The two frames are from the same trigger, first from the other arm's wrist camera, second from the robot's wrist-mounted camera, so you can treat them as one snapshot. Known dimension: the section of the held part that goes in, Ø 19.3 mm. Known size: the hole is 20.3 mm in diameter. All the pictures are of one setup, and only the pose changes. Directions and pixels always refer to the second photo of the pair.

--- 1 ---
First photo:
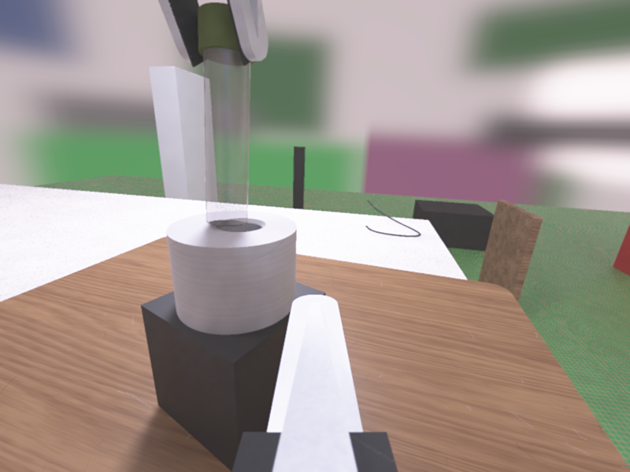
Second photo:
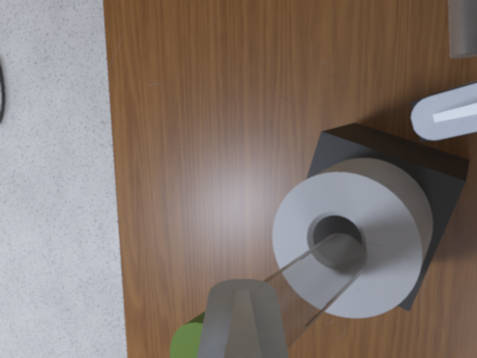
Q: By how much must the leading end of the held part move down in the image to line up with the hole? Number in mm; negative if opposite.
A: -5.4
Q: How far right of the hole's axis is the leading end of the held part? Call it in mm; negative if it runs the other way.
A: +3.7
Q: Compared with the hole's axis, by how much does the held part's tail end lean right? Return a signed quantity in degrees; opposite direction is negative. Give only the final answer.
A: -6
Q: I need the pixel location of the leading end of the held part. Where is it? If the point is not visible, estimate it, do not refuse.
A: (343, 256)
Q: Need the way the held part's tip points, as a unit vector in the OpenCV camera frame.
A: [0.56, -0.16, 0.82]

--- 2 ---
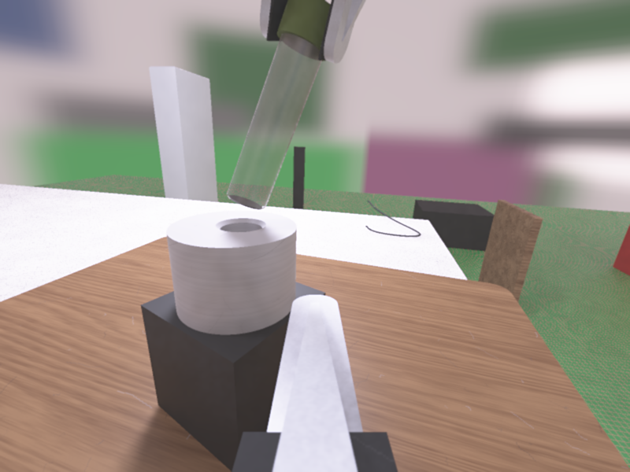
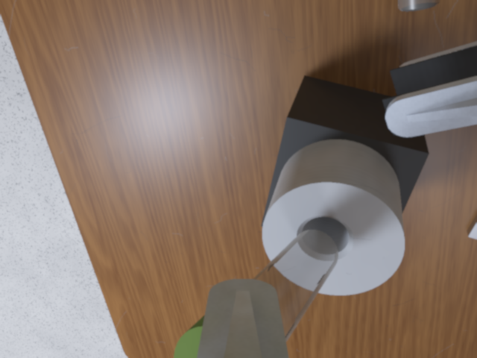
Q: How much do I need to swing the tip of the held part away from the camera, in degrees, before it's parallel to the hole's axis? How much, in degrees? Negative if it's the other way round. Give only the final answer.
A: -18
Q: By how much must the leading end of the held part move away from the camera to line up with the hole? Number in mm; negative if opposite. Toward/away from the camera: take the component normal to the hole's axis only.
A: +0.9
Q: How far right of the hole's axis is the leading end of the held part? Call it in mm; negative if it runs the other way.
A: -3.0
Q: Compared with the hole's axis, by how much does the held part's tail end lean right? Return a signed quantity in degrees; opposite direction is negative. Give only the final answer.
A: -12
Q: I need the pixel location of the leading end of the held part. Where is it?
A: (315, 251)
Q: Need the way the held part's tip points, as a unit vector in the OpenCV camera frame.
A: [0.41, -0.17, 0.89]

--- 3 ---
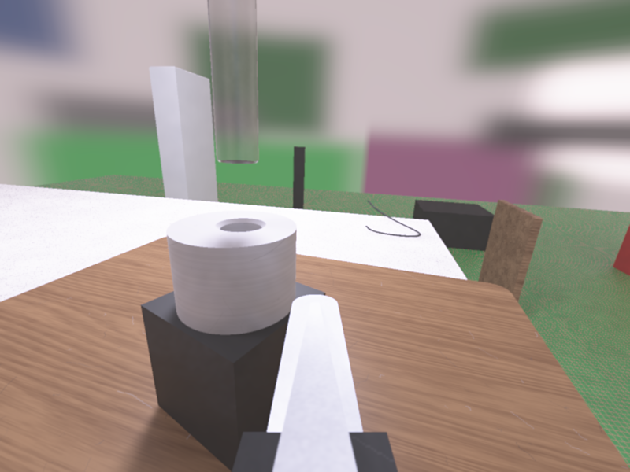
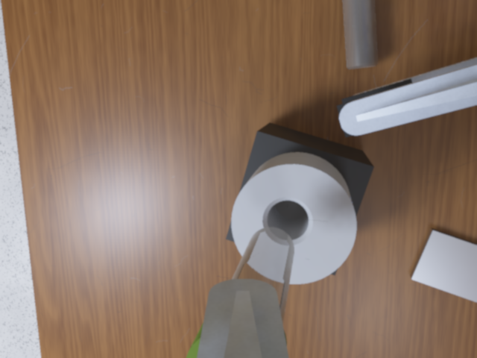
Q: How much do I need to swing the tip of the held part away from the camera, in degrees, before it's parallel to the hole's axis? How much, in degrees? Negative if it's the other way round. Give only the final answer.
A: 0
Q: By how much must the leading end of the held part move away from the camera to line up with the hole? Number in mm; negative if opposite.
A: -4.0
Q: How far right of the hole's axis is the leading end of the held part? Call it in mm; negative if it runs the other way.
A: -3.7
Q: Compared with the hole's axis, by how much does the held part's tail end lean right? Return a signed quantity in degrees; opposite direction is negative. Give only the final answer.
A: 0
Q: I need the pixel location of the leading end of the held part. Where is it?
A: (271, 248)
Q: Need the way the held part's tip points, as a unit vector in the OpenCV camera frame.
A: [0.17, -0.18, 0.97]
